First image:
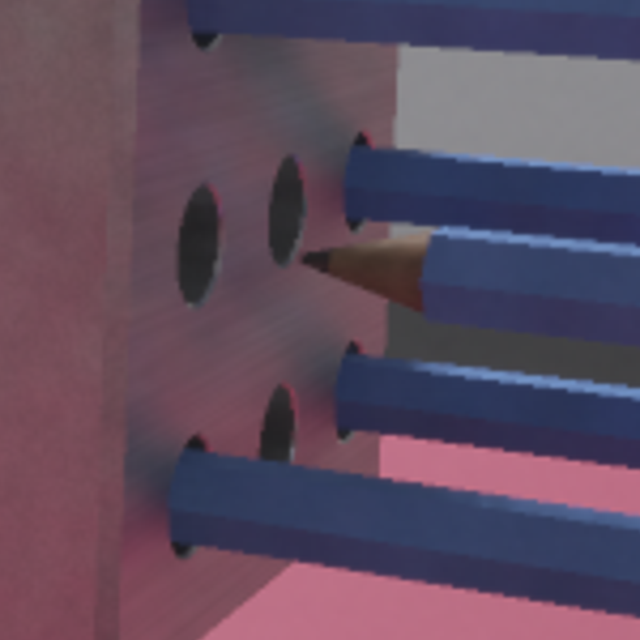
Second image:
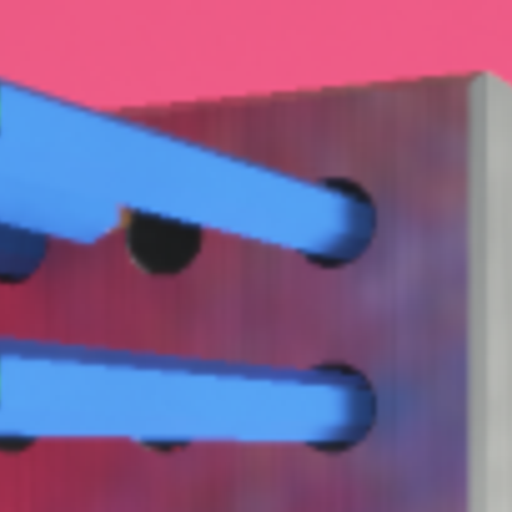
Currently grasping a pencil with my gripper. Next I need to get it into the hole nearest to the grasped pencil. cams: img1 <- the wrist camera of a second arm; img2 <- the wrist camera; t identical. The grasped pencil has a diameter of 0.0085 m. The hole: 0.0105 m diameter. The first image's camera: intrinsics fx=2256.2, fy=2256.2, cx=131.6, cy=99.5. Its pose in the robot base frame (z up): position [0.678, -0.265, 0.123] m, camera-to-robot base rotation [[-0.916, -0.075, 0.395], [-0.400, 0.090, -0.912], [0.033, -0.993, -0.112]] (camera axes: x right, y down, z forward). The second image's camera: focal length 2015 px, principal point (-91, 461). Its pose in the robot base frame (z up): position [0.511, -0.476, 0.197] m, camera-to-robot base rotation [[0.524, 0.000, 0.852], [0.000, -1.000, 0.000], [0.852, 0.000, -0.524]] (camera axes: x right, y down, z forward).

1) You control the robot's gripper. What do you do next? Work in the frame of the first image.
It's lined up and straight, so guide it straight in.
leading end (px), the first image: (301, 258)
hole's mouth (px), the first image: (201, 245)
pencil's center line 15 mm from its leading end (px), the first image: (471, 277)
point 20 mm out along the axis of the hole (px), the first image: (421, 269)
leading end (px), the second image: (132, 220)
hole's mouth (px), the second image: (164, 233)
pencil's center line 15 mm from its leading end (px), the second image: (78, 205)
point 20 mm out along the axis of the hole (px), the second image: (95, 217)
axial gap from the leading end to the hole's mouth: 9.6 mm
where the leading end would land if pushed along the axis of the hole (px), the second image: (163, 227)
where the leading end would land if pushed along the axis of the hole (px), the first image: (198, 247)
